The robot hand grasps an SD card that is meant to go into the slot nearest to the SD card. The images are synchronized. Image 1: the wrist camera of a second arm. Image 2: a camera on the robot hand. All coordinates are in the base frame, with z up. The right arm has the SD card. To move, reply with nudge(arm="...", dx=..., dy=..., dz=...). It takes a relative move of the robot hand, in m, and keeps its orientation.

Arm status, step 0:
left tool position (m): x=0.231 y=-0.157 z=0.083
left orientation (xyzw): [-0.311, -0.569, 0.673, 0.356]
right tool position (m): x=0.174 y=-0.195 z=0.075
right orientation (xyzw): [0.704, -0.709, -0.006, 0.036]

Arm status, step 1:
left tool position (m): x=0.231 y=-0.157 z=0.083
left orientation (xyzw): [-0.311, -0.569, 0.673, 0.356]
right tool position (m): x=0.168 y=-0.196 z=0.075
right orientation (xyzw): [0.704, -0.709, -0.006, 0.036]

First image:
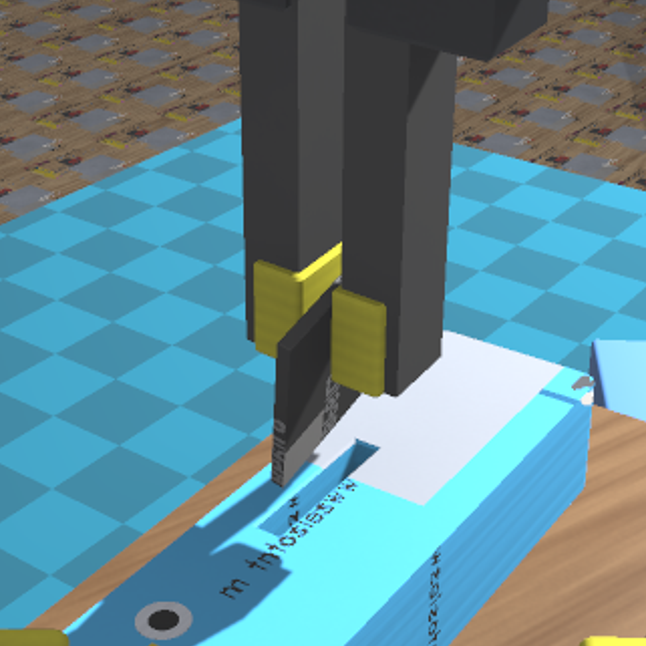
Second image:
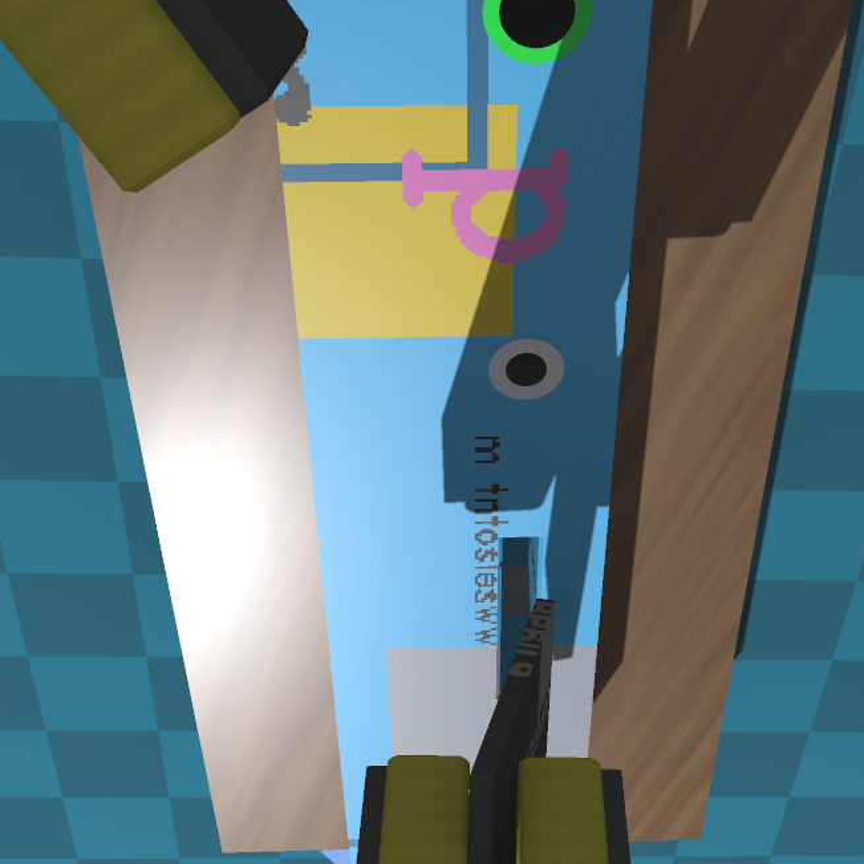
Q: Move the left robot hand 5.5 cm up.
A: nudge(arm="left", dx=0.000, dy=0.000, dz=0.055)
